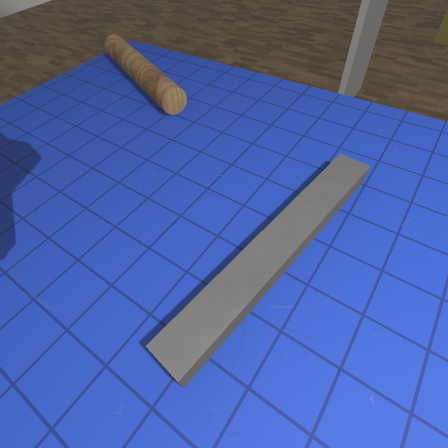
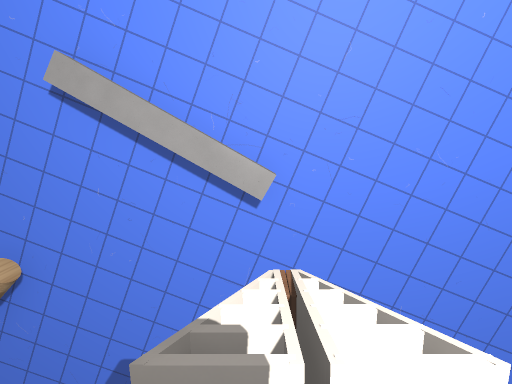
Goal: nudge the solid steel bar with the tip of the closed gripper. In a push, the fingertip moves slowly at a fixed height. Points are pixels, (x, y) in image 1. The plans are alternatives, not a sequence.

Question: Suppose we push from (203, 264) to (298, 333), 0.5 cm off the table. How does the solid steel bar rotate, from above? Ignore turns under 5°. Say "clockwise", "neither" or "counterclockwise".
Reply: counterclockwise

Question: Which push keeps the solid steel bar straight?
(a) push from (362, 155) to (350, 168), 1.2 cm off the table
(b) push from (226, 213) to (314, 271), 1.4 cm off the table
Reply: (a)

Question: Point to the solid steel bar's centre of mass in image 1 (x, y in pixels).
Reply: (278, 245)

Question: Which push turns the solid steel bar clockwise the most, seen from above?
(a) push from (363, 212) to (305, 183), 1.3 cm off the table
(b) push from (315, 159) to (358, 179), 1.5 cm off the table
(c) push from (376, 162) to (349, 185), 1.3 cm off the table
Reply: (b)

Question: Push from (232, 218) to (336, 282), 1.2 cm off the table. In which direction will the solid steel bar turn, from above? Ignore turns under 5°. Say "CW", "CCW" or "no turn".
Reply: CCW

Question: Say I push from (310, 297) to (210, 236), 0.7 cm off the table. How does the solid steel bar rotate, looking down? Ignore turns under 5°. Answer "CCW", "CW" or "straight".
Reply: CW

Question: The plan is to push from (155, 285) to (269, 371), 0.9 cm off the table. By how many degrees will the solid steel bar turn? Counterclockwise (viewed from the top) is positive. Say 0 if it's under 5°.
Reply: 30

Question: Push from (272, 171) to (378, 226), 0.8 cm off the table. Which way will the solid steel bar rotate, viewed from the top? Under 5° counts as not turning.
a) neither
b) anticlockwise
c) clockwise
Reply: c

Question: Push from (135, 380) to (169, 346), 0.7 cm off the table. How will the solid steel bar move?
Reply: It slides along with almost no turn.

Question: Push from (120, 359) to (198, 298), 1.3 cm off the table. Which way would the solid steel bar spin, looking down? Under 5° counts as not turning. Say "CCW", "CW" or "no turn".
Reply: no turn

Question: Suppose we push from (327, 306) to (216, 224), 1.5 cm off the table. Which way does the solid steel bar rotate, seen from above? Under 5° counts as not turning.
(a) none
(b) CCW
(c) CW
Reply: c

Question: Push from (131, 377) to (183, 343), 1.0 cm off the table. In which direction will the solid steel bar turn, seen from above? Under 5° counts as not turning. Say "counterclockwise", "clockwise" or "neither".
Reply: neither

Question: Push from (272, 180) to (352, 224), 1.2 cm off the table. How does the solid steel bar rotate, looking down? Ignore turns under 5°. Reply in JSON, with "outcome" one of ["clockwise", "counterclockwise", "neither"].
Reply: {"outcome": "clockwise"}

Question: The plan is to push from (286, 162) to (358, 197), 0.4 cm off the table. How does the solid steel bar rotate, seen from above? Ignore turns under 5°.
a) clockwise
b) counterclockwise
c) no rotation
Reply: a
